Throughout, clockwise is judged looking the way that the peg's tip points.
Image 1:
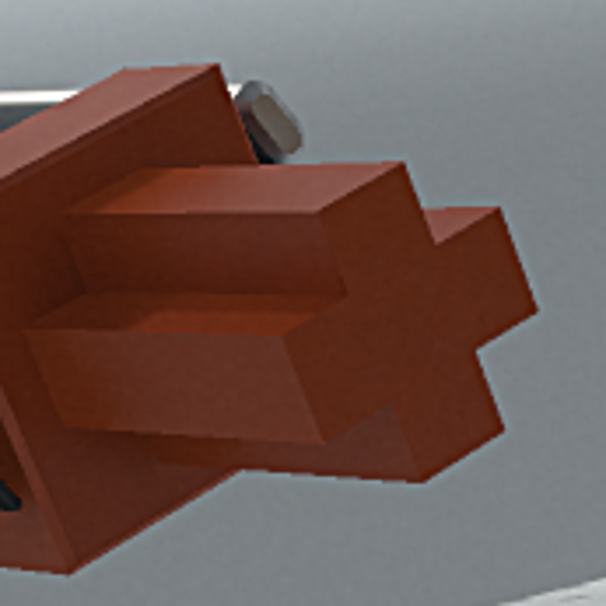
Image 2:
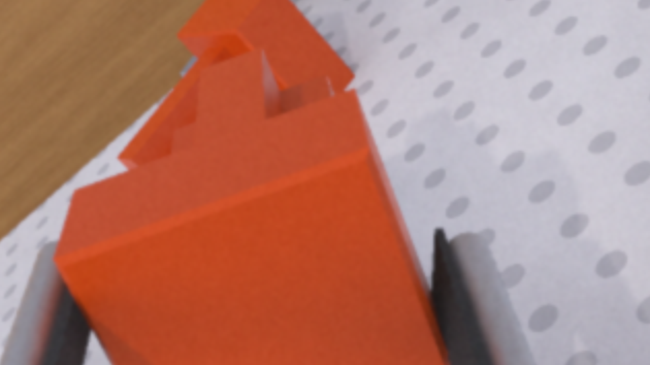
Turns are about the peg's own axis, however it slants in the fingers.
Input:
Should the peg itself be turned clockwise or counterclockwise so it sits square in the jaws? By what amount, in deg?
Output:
20 degrees clockwise
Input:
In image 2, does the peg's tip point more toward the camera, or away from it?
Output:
away
